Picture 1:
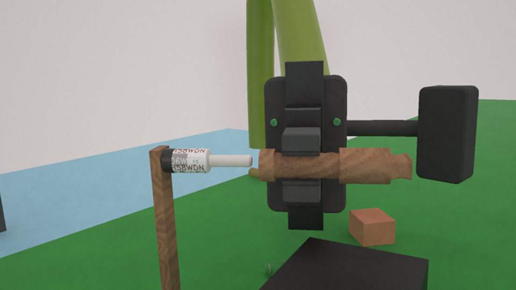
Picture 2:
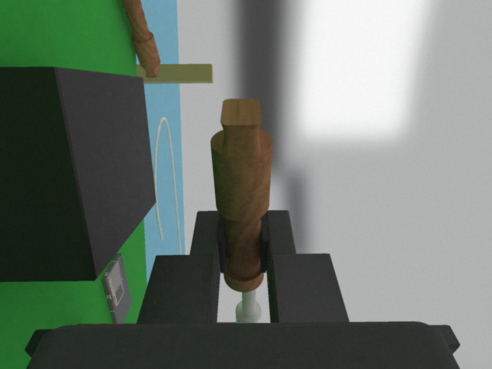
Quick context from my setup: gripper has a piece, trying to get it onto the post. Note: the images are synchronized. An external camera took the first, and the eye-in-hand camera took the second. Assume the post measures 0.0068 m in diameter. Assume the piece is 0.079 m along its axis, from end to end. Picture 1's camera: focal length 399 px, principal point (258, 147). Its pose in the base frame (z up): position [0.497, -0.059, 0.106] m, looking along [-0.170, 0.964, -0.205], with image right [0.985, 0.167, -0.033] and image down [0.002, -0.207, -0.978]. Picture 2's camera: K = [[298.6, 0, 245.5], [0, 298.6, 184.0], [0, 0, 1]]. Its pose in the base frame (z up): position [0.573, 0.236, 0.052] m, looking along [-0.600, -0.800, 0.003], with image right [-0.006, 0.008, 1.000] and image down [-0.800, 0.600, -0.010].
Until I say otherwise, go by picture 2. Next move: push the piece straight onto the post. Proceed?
No. Move the piece 2 mm right. Then push it straight on.
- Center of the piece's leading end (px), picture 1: (260, 165)
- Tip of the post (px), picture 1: (251, 161)
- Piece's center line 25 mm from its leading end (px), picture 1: (306, 165)
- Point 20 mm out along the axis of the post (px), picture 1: (287, 161)
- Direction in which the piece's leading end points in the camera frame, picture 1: [-0.99, 0.00, 0.16]
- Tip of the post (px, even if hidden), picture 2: (249, 281)
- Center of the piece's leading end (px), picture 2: (243, 274)
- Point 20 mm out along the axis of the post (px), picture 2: (249, 252)
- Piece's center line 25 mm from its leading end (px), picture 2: (243, 236)
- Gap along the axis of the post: 5 mm
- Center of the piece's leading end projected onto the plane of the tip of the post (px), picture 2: (243, 281)
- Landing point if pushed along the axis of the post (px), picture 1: (251, 165)
